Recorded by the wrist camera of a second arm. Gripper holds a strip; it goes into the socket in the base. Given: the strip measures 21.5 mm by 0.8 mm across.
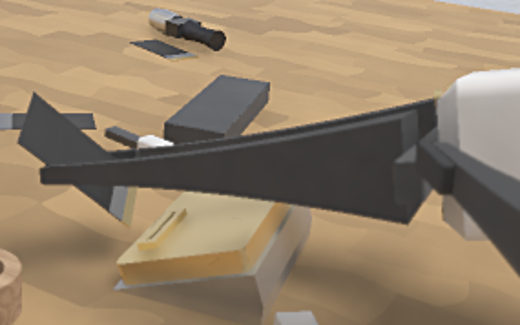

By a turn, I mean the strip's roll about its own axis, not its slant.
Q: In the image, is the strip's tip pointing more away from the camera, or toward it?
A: Away

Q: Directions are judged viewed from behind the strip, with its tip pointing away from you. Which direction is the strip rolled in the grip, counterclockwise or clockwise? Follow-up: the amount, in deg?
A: 11° clockwise

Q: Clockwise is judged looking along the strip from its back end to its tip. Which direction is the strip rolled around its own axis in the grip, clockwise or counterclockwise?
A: Clockwise
